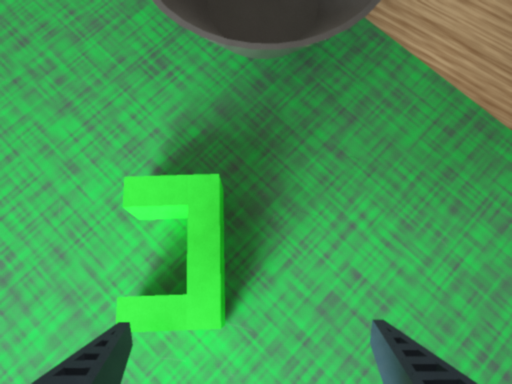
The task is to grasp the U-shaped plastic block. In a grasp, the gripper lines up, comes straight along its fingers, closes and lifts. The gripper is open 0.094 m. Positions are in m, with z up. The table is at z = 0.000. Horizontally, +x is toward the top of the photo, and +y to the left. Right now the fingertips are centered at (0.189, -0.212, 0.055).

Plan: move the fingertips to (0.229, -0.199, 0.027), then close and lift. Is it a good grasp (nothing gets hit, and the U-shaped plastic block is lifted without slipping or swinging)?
Yes

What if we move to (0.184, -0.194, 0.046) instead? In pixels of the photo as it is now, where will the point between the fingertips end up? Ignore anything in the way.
(209, 345)

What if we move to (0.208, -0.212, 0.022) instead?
(251, 286)
